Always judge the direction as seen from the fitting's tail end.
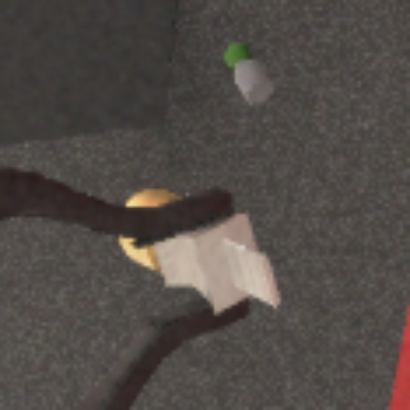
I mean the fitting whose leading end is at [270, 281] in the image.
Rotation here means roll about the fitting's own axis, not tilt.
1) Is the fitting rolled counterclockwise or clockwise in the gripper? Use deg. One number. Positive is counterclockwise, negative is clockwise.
-7
